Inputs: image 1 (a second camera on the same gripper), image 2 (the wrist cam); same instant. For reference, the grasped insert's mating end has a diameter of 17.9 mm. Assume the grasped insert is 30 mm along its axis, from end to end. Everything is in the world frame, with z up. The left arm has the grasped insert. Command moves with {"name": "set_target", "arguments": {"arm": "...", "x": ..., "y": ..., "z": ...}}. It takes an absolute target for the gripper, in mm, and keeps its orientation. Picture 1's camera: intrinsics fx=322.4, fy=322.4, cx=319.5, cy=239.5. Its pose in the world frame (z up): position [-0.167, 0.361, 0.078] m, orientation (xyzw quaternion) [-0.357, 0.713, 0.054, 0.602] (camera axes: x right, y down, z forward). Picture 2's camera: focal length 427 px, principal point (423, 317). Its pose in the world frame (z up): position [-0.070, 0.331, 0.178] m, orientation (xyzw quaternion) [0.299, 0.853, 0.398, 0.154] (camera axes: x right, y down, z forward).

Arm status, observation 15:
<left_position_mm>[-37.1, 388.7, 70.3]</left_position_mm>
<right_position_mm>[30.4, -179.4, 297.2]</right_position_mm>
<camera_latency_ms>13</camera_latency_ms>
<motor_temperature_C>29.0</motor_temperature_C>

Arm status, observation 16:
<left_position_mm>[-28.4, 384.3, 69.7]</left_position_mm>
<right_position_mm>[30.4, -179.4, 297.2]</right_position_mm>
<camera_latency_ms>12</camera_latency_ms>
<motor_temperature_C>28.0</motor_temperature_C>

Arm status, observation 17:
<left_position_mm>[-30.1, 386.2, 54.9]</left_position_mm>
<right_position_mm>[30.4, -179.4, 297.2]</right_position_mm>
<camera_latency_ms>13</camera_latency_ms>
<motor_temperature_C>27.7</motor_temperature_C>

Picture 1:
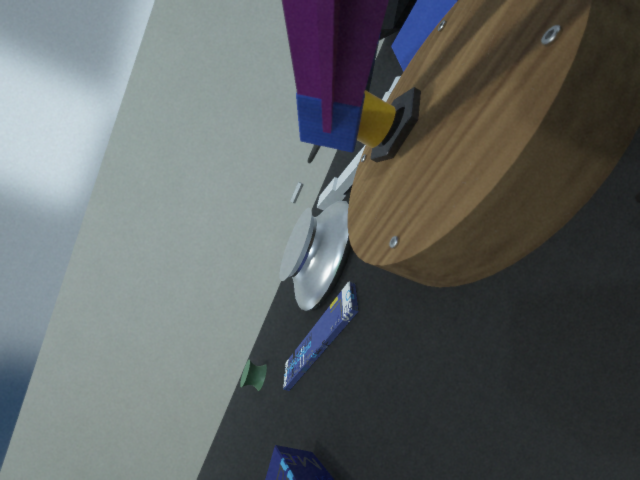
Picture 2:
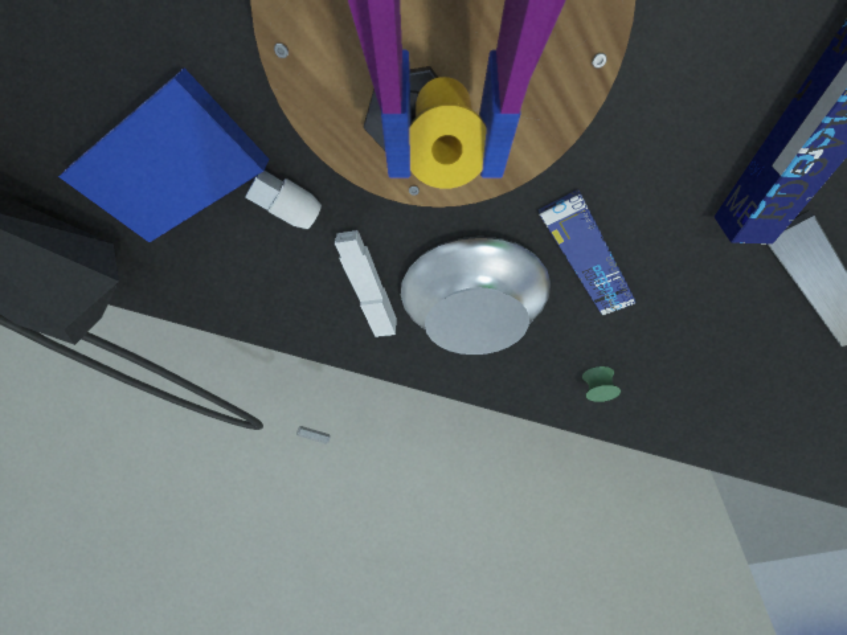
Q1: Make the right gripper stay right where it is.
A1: {"name": "set_target", "arguments": {"arm": "right", "x": 30.4, "y": -179.4, "z": 297.2}}
